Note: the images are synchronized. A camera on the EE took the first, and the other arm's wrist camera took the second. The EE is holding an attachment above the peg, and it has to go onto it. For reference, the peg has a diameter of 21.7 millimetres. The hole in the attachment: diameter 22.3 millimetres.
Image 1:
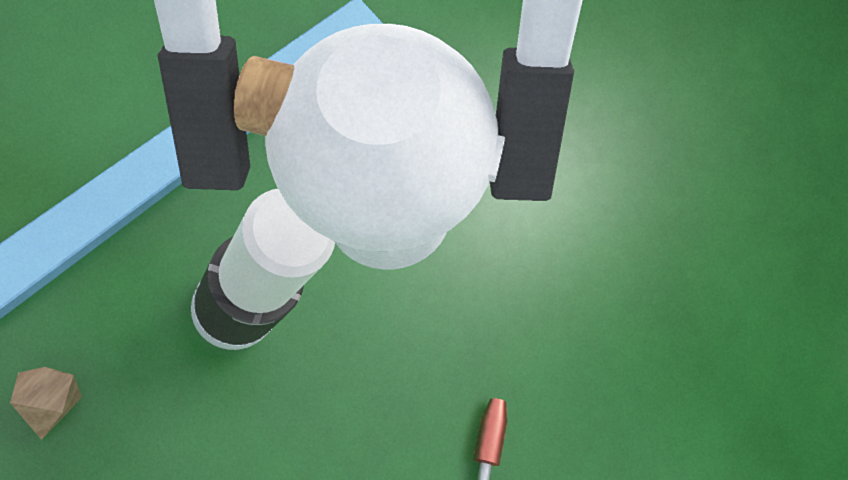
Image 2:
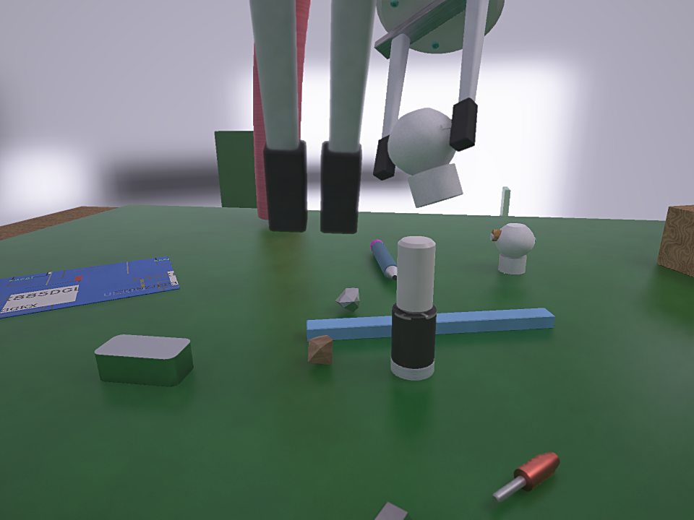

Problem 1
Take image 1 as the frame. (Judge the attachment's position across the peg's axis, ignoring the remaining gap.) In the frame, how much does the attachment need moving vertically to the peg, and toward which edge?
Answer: 2 mm, toward the top edge

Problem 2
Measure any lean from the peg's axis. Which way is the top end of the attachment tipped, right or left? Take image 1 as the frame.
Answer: It's tipped left.

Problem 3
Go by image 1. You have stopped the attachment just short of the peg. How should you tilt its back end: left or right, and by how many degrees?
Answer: Right, 22°

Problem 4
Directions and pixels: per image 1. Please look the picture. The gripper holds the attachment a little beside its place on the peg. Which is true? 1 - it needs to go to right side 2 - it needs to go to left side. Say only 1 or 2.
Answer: 2

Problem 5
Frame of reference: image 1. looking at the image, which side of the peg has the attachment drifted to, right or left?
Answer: right
